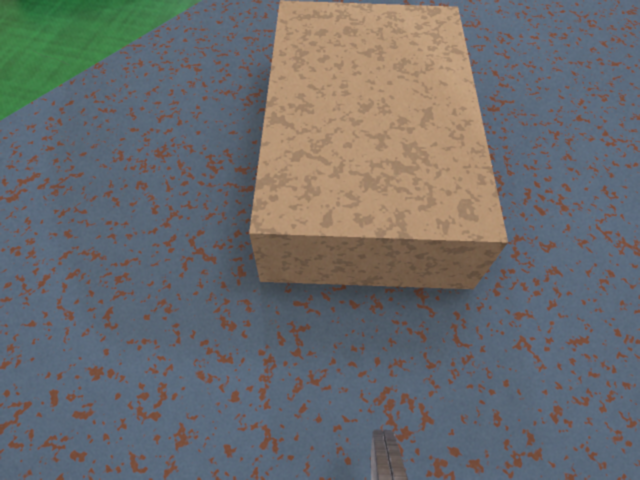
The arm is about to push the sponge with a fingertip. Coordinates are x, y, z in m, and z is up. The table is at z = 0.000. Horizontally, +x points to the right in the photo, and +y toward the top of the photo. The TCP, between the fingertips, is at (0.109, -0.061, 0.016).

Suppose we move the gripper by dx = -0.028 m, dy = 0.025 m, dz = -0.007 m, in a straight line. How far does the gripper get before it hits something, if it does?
All the way

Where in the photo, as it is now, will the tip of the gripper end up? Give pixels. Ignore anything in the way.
(257, 337)
